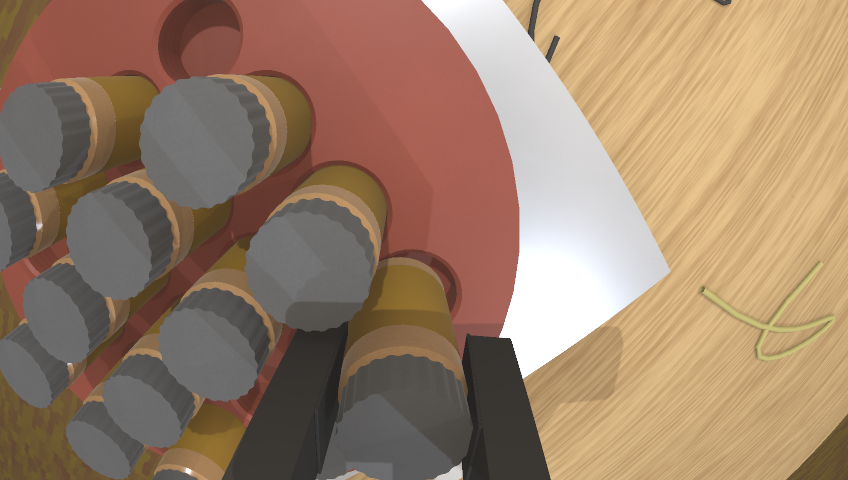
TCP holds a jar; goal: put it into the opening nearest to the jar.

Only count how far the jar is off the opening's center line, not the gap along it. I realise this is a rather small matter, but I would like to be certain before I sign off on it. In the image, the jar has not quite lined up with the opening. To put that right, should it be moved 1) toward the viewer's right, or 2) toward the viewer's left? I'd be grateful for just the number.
1
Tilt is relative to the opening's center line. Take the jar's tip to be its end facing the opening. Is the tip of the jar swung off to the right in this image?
No.
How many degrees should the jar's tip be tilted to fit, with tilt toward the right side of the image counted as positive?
1.7°
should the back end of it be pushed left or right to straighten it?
left
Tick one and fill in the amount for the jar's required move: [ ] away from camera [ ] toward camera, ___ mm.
Away from camera, 1 mm
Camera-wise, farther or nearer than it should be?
Nearer
